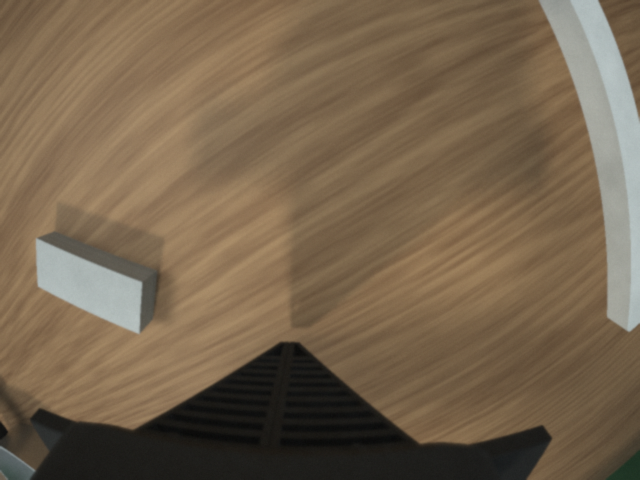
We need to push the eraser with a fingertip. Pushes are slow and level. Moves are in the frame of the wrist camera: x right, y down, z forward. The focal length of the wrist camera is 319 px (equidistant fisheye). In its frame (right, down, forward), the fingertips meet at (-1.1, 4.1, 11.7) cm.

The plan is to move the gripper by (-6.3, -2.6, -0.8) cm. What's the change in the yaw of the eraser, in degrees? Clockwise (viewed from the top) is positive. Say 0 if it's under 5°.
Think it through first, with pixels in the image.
The push goes from (290, 348) to (129, 279).
In the image, it goes mostly left.
The center of mass is at (91, 279).
The push's line passes above the center of mass.
Pushing left, above the center of mass, turns it counterclockwise.
Answer: -10

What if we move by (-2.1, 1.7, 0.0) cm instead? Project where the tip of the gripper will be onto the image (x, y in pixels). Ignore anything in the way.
(239, 384)

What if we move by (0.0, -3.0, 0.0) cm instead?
(288, 272)

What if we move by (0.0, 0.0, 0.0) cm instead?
(290, 348)

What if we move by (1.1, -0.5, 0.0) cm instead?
(319, 337)
